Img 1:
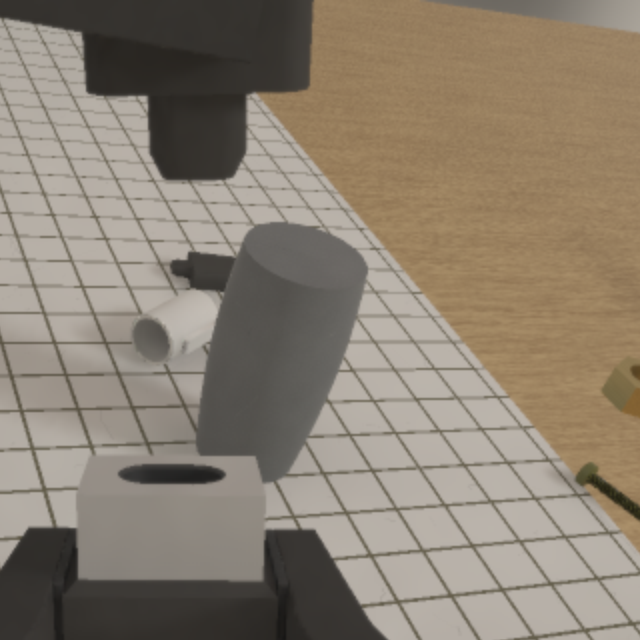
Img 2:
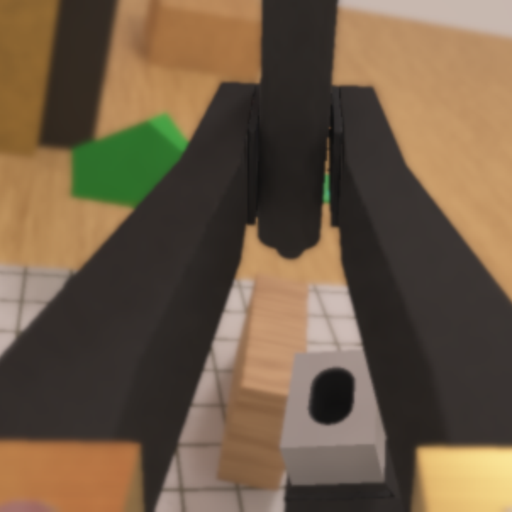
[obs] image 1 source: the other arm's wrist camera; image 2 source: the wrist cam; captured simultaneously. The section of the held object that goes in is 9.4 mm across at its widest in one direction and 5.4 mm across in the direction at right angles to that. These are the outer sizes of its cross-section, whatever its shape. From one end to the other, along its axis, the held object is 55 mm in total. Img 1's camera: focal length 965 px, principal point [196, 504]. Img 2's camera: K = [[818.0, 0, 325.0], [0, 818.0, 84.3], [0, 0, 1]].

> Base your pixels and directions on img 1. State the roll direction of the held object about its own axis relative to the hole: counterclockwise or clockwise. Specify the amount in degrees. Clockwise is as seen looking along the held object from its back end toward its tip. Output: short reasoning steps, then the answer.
Across its tip, its midline runs from [162, 176] to [234, 174]
Matched to the hole, that would run from [162, 176] to [234, 175]
So it's rolled about 2° counterclockwise
So: counterclockwise, 2°

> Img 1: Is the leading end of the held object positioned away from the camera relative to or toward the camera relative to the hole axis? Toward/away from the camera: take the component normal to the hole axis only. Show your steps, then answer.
Img 1: tip at [198, 175], hole at [171, 473]
Img 2: tip at [291, 243], hole at [331, 395]
Let g be the gap along the axis, d the offset away from img 1's camera, and s the offset to the right in img 1
s ≈ 2.4 mm
In img 1 it looks 29.2 mm out along the axis: 0.96 g + 0.29 d = 29.2
In img 2 it looks 0.0 mm across the axis (right is positive): -0.96 d + 0.3 s = 0.0
Solving: g = 30.2 mm, d = 0.8 mm
So: away

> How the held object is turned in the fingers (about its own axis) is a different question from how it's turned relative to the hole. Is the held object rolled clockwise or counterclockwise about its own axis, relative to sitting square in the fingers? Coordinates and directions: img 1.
clockwise

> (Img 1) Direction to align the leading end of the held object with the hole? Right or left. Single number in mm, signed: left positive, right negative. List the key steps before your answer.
Tip at [198, 175], hole at [171, 473]
Gap along the axis ≈ 30.2 mm
Pushed straight in, it lands at [194, 472]
Its miss has a component of 22.3 px right
Scale that way ≈ 9.33 px/mm
Offset = 22.3 / 9.33 = 2.4 mm
So: 2.4

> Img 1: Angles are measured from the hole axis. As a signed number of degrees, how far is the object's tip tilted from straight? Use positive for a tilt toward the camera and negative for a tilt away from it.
-14°

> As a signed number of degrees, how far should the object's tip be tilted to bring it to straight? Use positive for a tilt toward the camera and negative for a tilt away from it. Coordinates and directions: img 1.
+14°
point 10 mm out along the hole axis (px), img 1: [172, 381]
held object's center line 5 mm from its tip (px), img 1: [197, 121]
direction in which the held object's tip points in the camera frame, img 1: [0.01, 0.84, 0.54]
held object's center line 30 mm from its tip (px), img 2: [299, 69]
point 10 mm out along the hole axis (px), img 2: [320, 351]
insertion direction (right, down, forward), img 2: [0.19, 0.86, 0.47]
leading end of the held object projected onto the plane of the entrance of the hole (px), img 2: [328, 383]

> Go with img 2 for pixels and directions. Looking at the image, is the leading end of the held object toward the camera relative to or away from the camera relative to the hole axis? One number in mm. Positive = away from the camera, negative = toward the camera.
2.5
